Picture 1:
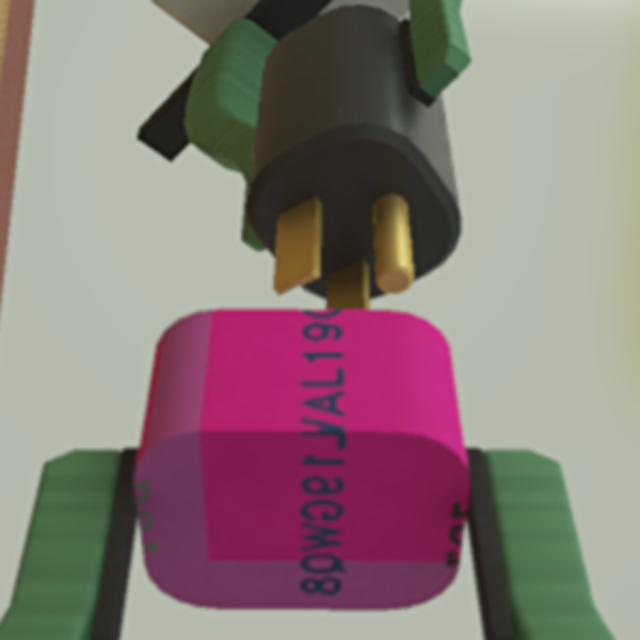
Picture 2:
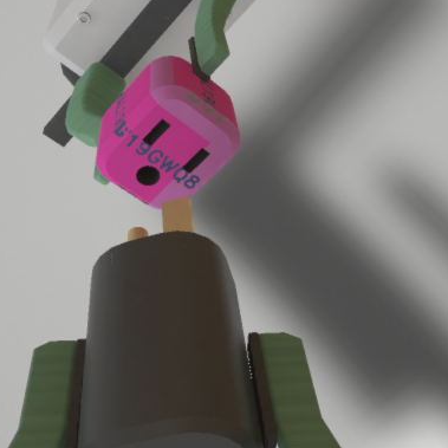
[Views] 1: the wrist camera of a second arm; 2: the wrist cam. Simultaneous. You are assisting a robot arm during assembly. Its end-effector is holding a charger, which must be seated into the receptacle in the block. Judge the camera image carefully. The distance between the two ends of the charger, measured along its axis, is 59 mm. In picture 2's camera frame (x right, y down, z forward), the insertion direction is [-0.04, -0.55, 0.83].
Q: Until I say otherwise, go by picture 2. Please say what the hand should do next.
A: Swing the charger's rear end 2° closer to the camera, pivoting on its leading end. Twist it 33° counterclockwise, as seen from its rear end. Shift the charger 1 mm right and 6 mm closer to the camera. Then slide it straight in.
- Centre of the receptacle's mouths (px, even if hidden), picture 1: (318, 384)
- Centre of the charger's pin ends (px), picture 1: (355, 300)
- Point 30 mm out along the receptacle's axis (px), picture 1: (317, 224)
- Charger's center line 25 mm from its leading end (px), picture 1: (353, 193)
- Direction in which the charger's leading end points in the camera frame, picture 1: [-0.03, 0.52, -0.85]
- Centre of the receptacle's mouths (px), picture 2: (163, 160)
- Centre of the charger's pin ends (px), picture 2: (162, 226)
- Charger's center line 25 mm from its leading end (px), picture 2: (166, 310)
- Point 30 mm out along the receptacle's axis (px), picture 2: (165, 238)
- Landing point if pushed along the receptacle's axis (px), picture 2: (161, 180)
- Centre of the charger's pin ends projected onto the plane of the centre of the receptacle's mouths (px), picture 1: (360, 406)

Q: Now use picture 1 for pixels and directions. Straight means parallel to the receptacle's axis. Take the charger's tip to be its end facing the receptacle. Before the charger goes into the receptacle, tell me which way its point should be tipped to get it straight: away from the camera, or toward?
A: Away

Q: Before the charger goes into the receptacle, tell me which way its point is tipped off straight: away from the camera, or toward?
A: Toward

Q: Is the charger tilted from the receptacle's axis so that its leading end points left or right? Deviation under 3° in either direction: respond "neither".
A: neither

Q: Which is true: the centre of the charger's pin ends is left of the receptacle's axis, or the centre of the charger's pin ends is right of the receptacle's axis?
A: Right

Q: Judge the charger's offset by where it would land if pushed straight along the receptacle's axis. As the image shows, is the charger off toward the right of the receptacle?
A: Yes
